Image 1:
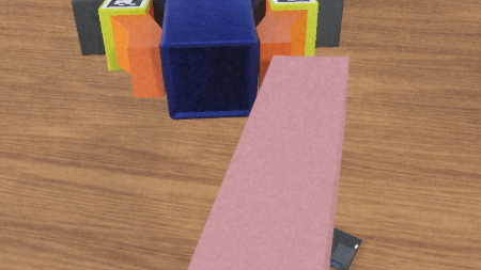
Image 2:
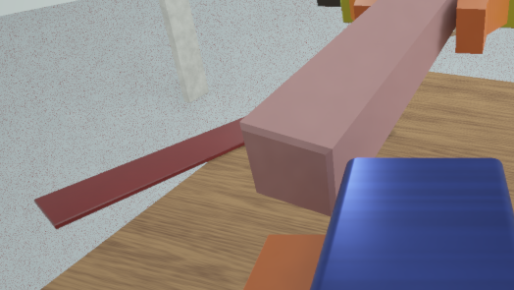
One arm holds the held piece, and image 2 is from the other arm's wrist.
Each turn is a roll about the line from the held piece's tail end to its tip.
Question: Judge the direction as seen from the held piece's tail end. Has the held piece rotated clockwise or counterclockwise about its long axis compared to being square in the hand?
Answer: counterclockwise

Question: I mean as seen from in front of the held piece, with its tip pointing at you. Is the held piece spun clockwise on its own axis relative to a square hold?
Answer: yes

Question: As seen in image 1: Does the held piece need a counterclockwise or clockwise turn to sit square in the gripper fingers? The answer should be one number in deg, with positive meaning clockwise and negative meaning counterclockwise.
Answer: 5

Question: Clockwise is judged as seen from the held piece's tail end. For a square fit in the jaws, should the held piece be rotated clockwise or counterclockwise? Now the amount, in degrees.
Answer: clockwise, 5 degrees
